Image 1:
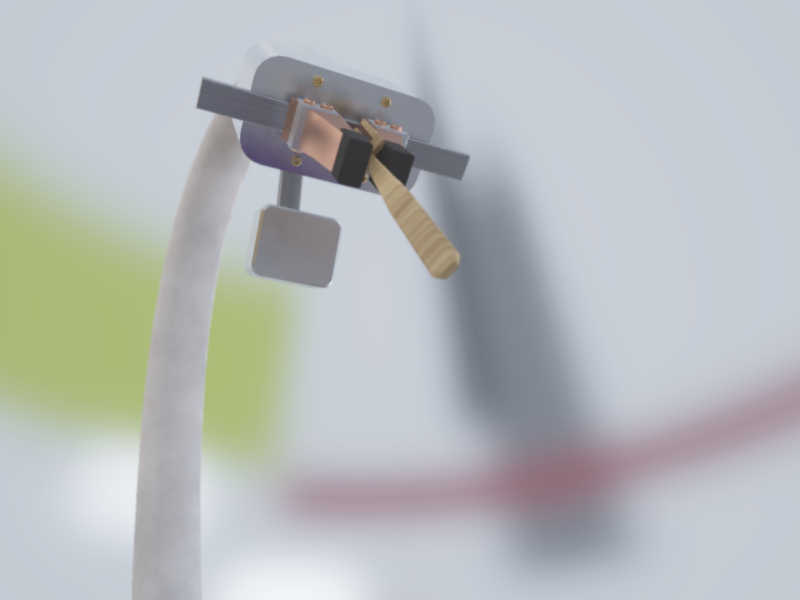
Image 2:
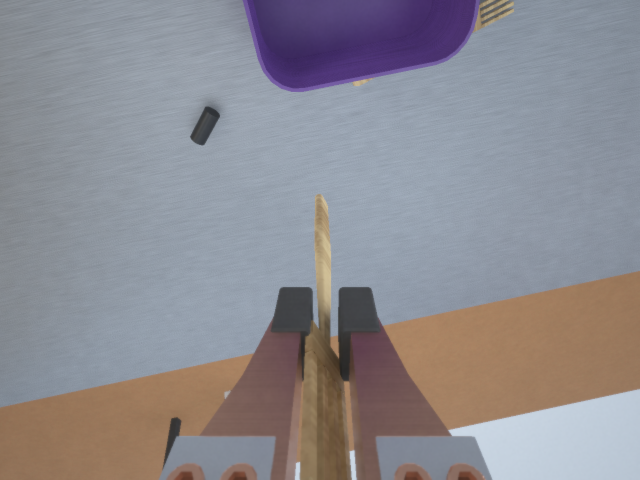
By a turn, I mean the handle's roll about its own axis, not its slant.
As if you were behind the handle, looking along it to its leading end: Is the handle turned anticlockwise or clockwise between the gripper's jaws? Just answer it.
anticlockwise
